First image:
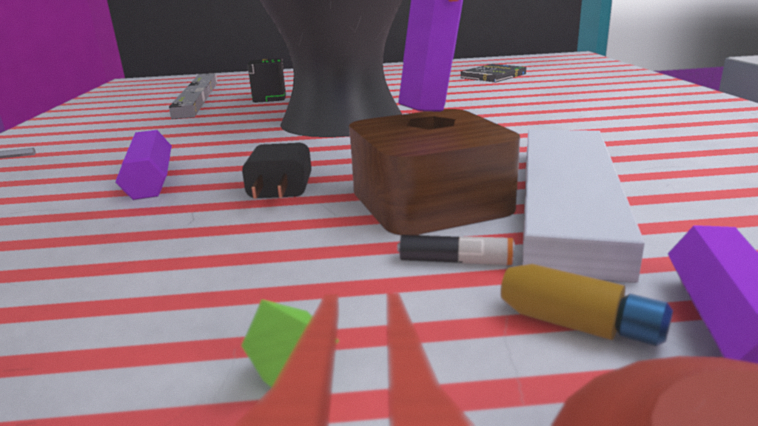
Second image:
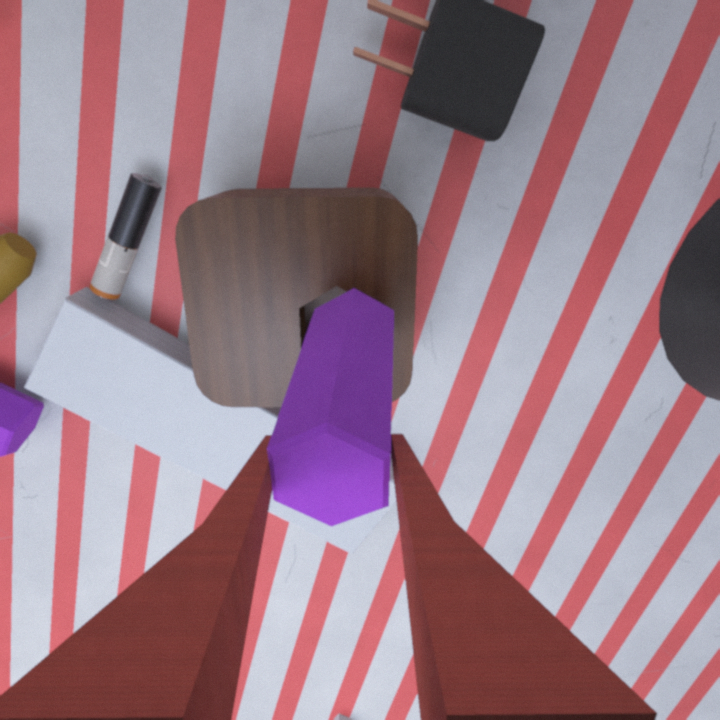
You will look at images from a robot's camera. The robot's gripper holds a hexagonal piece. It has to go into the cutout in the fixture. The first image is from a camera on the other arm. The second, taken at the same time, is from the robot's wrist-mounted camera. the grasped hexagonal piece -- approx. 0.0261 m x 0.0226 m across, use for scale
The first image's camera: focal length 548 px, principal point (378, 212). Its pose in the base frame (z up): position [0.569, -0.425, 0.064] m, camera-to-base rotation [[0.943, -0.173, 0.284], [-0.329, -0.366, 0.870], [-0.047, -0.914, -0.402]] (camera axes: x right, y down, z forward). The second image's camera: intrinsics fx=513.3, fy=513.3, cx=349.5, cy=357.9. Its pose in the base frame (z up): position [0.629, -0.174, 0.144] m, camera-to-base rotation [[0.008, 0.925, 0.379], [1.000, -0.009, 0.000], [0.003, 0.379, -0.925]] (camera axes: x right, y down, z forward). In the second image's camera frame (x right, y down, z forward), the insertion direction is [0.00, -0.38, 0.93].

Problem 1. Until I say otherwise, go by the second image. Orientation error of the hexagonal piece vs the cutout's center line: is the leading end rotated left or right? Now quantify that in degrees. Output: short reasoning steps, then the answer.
Leading end at (354, 328)
50 mm back along its center line: (336, 435)
If it were straight, that would be at (357, 408)
The difference has a component of 20.7 px left
At about 4.85 px/mm, that's 20.7 / 4.85 = 4.3 mm
Its tail end leans asin(4.3 / 50) = 5° that way, so its leading end points right
Final answer: 5° right

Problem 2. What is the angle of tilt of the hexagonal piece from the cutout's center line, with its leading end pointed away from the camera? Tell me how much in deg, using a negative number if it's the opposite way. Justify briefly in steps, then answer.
Leading end at (354, 328)
50 mm back along its center line: (336, 435)
If it were straight, that would be at (357, 408)
The difference has a component of 29.5 px away from the camera
At about 4.26 px/mm, that's 29.5 / 4.26 = 6.9 mm
Its tail end leans asin(6.9 / 50) = 8° that way, so its leading end points towards the camera
Final answer: -8

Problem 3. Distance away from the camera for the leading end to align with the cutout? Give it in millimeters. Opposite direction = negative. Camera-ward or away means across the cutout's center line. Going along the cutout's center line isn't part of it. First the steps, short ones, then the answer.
The second image: leading end at (354, 328), cutout at (337, 328)
The first image: leading end at (421, 105), cutout at (431, 122)
Let g be the gap along the axis, d the offset away from the second image's camera, and s the offset to the right in the second image
s ≈ 5.2 mm
In the second image it looks -0.4 mm out along the axis: 0.33 g + 0.94 d - 0.05 s = -0.4
In the first image it looks 8.6 mm out along the axis: 0.97 g + 0.1 d + 0.23 s = 8.6
Solving: g = 7.9 mm, d = -2.9 mm
Final answer: 2.9
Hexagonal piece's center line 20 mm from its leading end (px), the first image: (427, 65)
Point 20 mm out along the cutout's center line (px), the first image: (431, 82)
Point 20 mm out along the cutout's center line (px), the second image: (336, 352)
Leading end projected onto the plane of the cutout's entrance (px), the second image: (354, 319)
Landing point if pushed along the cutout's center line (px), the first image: (422, 120)

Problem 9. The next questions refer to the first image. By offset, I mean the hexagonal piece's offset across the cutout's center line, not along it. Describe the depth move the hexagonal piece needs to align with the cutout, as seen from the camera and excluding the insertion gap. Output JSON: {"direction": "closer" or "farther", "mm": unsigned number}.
{"direction": "closer", "mm": 3.7}

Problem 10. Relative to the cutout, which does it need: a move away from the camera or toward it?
toward
